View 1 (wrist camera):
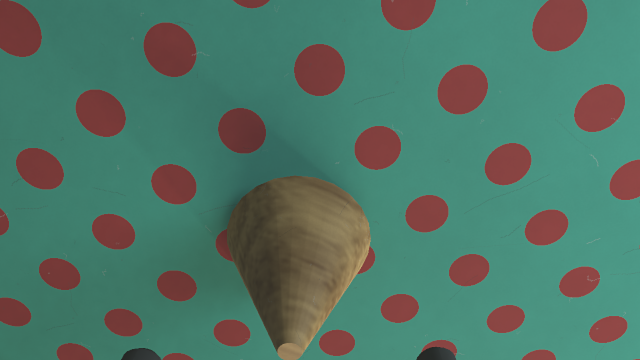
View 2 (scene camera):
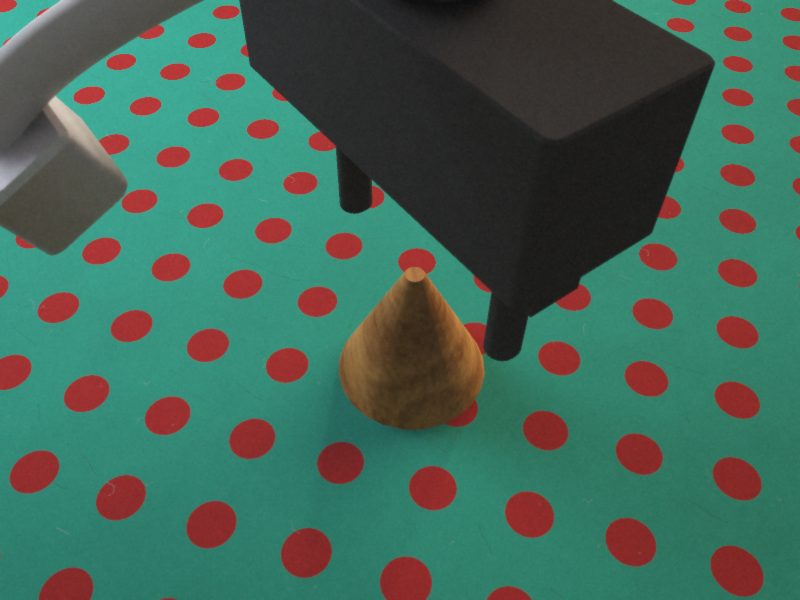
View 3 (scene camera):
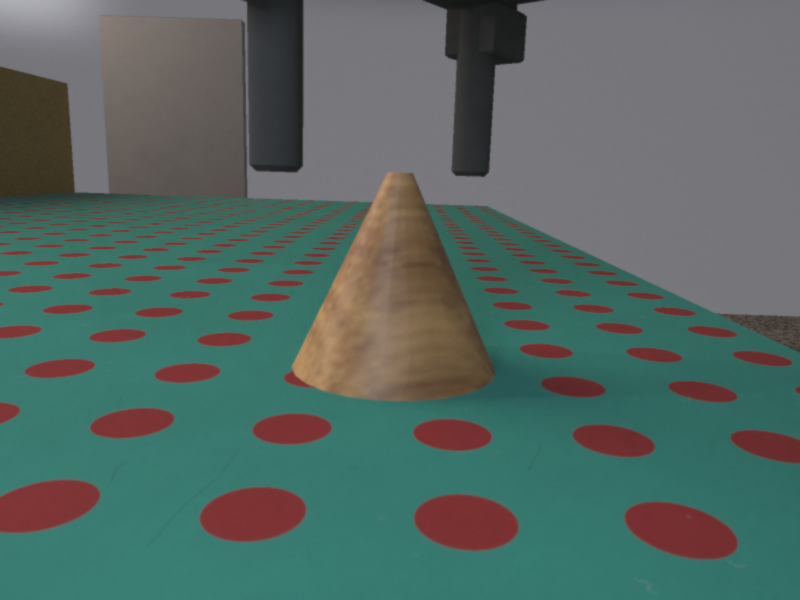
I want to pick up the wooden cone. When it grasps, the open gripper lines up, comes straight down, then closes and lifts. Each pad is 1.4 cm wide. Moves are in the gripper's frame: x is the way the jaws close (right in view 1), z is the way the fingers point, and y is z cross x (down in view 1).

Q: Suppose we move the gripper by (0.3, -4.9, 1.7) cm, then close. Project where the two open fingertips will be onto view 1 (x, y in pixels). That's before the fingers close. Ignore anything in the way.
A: (166, 203) and (426, 202)

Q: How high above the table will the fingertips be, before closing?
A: 4.6 cm

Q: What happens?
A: The fingers miss it, and close on air.

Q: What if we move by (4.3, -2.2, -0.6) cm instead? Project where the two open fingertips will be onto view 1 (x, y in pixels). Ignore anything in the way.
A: (293, 324) and (574, 323)

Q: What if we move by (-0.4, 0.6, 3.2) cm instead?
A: (186, 305) and (386, 304)

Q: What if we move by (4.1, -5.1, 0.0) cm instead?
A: (283, 225) and (583, 224)
